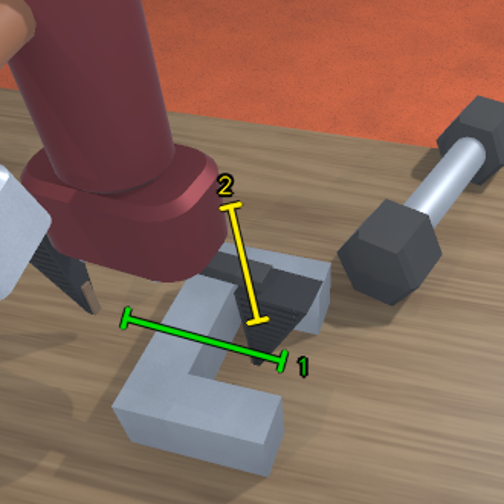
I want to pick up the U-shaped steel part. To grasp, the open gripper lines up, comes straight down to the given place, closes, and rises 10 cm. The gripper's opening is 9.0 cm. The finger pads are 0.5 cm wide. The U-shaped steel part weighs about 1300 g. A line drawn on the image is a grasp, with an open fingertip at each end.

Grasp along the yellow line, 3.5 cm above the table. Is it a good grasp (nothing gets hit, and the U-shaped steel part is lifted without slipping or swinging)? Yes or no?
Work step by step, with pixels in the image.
Open fingertips: (230, 206) and (257, 320)
Way in: clear.
Between the pads: nothing. They close 0.3 cm short of it.
Answer: No
